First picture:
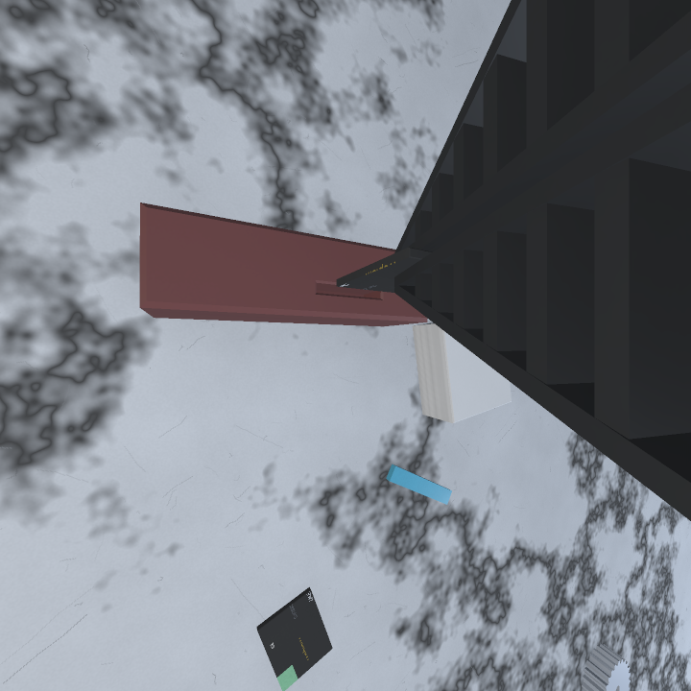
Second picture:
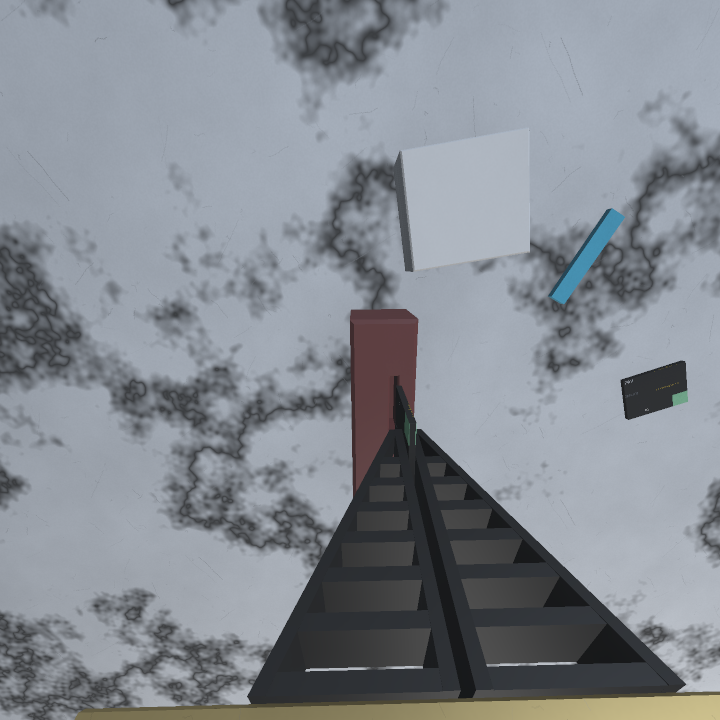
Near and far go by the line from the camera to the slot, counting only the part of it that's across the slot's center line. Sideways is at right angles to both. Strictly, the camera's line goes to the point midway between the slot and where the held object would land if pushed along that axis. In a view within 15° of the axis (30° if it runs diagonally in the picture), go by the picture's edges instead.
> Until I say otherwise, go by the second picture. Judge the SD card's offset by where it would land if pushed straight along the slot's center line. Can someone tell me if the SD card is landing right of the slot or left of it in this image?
It's landing right of it.
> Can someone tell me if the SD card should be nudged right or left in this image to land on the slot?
It should be nudged left.
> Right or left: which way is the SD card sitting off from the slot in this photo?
right
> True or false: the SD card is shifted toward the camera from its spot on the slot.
True
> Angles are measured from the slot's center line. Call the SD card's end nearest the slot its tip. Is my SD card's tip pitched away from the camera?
Yes.
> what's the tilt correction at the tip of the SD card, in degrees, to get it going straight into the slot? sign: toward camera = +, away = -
+2°
